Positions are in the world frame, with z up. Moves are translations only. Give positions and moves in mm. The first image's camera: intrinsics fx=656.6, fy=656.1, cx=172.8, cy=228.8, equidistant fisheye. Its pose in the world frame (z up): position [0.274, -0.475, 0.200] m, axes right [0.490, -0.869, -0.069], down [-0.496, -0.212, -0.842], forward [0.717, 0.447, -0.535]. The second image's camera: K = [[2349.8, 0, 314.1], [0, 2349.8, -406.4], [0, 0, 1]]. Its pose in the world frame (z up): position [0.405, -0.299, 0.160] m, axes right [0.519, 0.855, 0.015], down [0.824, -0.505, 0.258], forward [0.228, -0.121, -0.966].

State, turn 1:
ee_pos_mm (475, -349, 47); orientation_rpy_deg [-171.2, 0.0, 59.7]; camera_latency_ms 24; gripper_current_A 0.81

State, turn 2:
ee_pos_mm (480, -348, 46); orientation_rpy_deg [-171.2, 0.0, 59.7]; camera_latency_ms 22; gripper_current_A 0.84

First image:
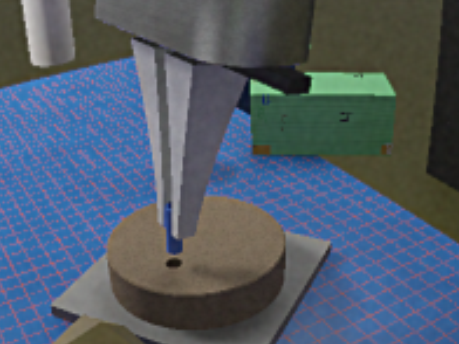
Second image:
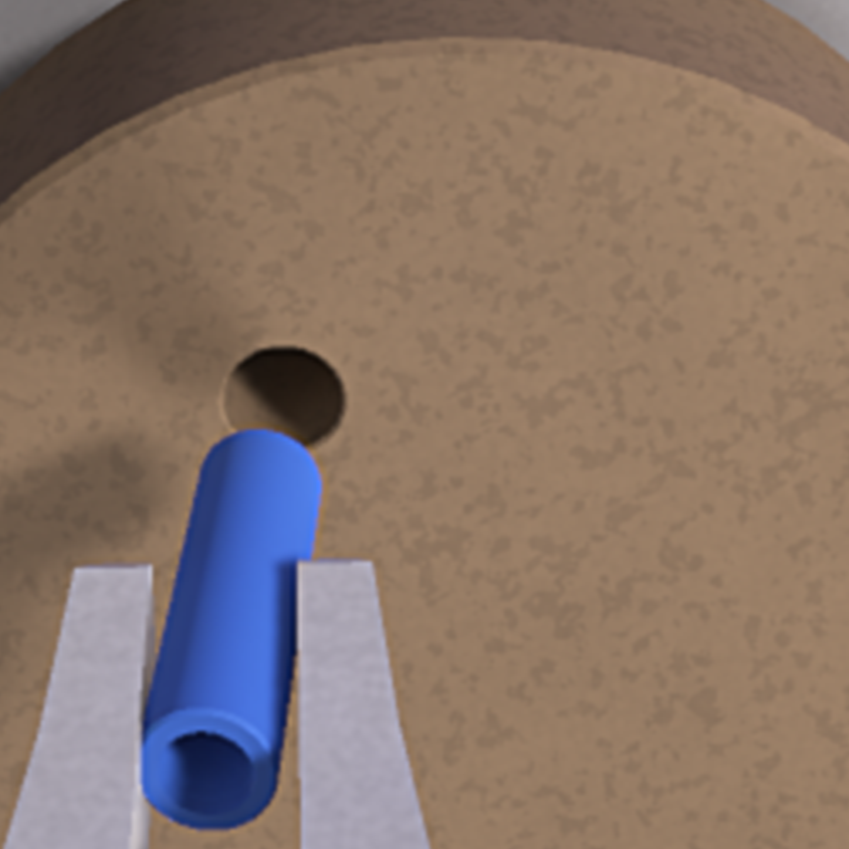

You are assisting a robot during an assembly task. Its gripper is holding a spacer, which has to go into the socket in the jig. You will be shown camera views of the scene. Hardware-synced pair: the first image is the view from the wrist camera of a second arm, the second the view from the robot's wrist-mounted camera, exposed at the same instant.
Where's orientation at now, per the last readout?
[-171.2, 0.0, 59.7]
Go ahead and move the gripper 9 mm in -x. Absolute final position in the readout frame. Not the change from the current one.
(471, -348, 46)
